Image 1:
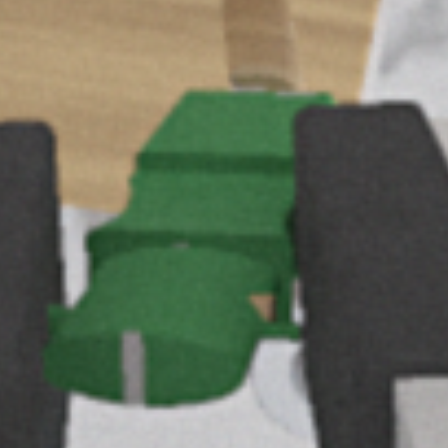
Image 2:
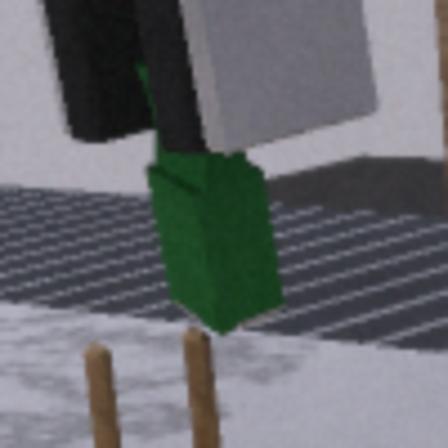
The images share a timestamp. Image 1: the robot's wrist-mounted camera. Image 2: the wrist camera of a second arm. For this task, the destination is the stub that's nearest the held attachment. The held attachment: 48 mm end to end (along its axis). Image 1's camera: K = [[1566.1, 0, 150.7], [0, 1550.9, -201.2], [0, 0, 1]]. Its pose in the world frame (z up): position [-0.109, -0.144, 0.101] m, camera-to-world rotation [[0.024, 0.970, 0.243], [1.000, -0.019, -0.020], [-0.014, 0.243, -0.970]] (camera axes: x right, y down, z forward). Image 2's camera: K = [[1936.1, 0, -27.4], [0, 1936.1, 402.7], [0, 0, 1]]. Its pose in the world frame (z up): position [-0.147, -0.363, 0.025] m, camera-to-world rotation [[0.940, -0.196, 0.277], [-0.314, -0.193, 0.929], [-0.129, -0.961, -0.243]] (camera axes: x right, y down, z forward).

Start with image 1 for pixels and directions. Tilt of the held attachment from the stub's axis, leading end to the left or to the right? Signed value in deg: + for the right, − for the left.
10.6
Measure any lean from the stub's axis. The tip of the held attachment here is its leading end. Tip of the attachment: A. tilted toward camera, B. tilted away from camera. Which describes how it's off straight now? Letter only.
B
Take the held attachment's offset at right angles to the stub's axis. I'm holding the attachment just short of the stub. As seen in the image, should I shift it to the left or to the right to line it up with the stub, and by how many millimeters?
To the right, 1.3 mm
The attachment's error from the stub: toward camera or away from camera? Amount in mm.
Away from camera, 4.4 mm.
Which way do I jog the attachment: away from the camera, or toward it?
toward
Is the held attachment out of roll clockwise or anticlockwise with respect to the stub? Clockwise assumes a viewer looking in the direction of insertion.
anticlockwise
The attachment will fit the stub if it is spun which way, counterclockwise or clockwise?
clockwise
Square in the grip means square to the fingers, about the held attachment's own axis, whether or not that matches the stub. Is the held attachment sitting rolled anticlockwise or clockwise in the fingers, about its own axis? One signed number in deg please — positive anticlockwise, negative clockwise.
-1.2
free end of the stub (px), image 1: (267, 85)
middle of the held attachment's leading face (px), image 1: (260, 143)
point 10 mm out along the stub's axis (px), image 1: (274, 134)
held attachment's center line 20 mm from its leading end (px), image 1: (220, 217)
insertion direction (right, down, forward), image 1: [0.01, -0.24, 0.97]
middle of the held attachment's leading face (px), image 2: (227, 306)
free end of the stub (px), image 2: (195, 330)
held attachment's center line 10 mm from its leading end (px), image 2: (215, 237)
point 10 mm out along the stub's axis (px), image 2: (187, 255)
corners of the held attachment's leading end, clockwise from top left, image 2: (169, 302), (234, 276), (288, 310), (220, 338)
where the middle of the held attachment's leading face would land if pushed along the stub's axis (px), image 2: (229, 325)
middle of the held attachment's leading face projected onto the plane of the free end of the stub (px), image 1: (258, 130)
